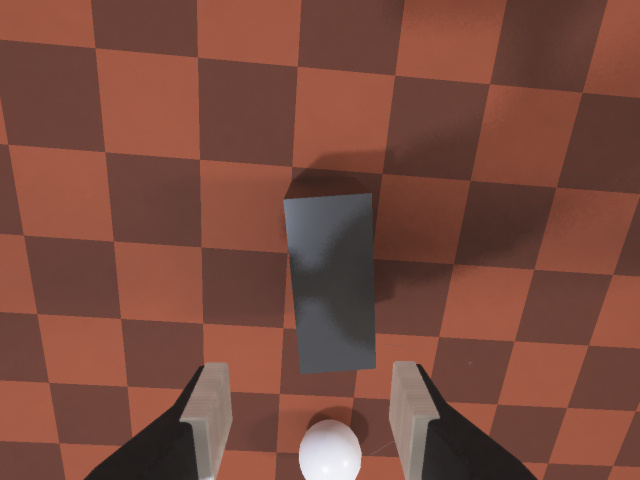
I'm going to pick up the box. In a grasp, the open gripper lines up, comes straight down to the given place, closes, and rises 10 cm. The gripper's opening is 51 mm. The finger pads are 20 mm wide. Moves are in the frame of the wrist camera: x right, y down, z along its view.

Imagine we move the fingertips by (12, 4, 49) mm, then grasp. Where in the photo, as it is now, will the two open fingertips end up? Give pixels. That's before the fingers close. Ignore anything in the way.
(285, 352) and (395, 352)

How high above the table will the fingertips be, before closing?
53 mm

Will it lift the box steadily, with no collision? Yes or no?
Yes
